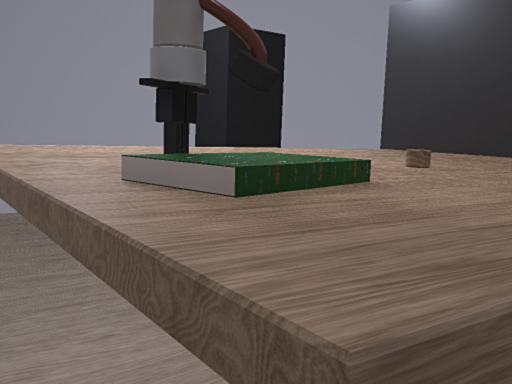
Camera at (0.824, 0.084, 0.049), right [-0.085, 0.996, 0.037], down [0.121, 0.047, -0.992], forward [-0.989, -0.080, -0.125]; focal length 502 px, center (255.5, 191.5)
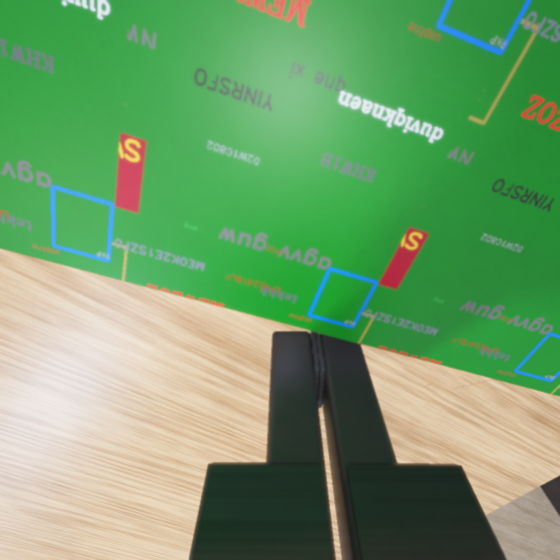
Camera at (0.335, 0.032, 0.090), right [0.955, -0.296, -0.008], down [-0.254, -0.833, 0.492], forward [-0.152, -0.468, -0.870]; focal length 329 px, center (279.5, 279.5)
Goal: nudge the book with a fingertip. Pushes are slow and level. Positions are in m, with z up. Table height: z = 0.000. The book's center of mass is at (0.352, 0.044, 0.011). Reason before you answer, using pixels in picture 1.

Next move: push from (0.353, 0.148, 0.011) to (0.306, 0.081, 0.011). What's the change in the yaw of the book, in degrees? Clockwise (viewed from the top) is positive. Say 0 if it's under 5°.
Center of mass: (255, 169)
Path: (366, 173) to (293, 167)
Looking along the push, its line passes 0.059 m right of the center of mass.
Pushing on the right turns it counterclockwise.
Answer: -28
